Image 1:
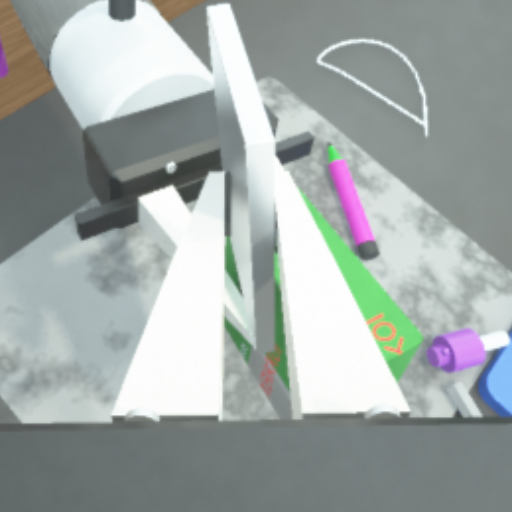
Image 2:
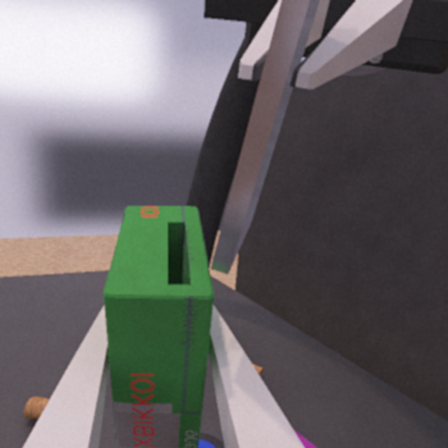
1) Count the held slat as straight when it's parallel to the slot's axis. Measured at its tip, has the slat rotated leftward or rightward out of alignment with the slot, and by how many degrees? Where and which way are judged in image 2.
Leftward, 8.5°

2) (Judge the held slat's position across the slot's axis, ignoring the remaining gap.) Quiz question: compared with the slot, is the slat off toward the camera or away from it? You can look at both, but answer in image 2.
Away from it

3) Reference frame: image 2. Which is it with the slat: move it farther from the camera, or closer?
Move it closer to the camera, 4.4 mm.

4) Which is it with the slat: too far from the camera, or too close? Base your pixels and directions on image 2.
Too far from the camera, 4.4 mm.

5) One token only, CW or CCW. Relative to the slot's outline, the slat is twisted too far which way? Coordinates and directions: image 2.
CW

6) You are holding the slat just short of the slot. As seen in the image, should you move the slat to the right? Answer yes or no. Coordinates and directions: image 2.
No

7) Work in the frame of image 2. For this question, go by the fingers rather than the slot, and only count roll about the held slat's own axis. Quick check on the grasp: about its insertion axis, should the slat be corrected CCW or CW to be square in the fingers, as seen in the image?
CW

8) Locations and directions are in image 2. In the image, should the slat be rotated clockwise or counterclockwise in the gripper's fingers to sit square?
clockwise
